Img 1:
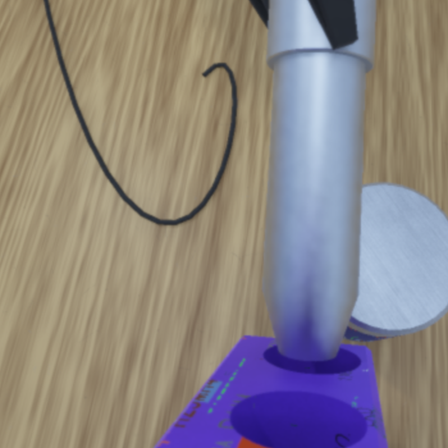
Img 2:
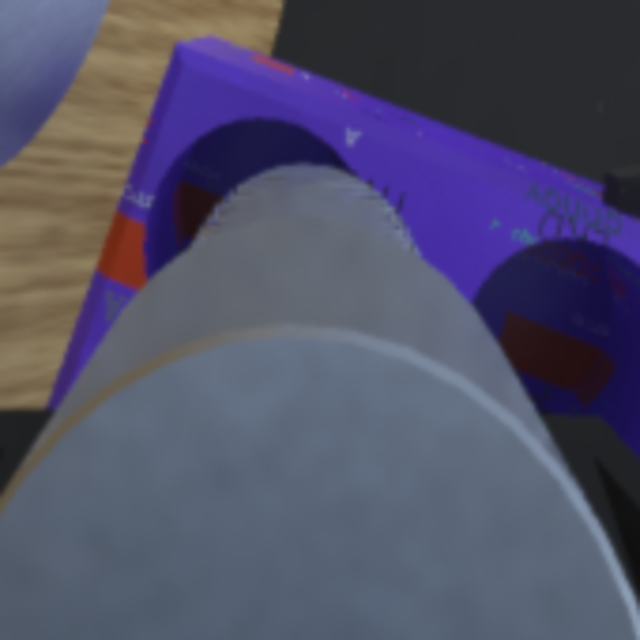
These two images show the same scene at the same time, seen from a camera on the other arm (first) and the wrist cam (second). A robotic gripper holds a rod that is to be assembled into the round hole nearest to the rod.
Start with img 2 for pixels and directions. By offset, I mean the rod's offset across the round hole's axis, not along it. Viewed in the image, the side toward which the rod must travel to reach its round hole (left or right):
Left
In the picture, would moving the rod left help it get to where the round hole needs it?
Yes
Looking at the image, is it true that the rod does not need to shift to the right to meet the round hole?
Yes
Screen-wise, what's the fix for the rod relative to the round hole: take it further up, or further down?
Take it further up on the screen.
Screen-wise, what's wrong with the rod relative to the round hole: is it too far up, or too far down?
It's too far down on the screen.
